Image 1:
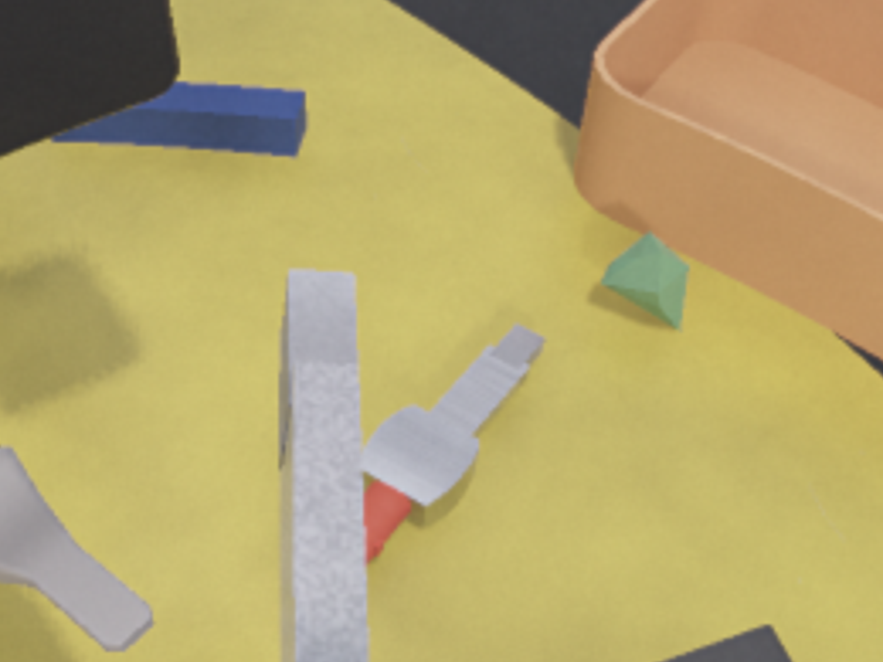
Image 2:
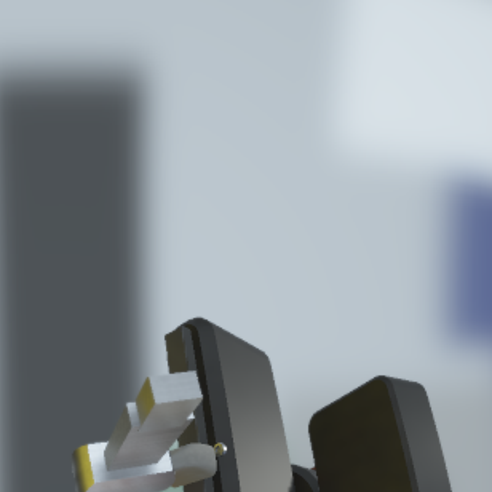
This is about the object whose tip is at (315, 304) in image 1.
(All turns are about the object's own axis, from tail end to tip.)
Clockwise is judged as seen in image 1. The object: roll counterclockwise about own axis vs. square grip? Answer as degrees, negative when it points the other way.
-7
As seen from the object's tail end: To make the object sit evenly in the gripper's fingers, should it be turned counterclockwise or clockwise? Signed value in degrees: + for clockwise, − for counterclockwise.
-7
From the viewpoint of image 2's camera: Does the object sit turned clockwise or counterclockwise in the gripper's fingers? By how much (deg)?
7 degrees counterclockwise
